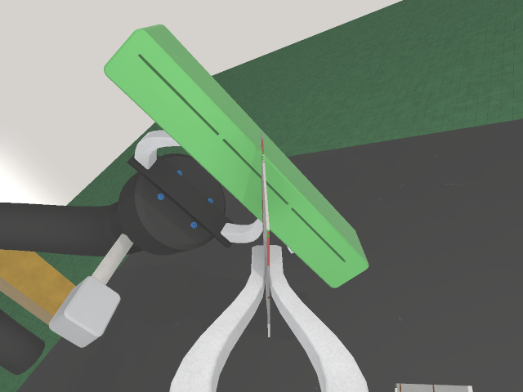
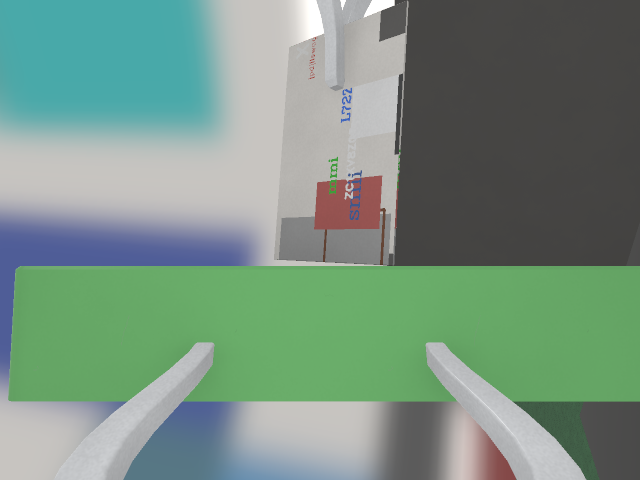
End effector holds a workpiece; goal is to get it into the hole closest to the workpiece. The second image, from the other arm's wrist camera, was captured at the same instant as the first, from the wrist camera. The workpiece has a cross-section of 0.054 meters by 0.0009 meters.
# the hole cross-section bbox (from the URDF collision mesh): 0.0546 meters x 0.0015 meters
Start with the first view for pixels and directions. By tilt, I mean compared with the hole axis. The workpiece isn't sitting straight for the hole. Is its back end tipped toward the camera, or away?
Away
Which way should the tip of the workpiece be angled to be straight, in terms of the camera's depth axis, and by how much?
Away from the camera, 3°
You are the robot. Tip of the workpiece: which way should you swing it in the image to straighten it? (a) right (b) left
a
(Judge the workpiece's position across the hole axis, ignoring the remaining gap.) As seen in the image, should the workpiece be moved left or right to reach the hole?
Left
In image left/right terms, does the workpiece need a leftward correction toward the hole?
Yes
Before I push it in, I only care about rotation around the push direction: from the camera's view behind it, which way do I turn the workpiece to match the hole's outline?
Counterclockwise
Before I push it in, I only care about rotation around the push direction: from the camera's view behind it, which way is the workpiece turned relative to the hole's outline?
Clockwise
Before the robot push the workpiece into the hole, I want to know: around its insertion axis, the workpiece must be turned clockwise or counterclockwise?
Counterclockwise
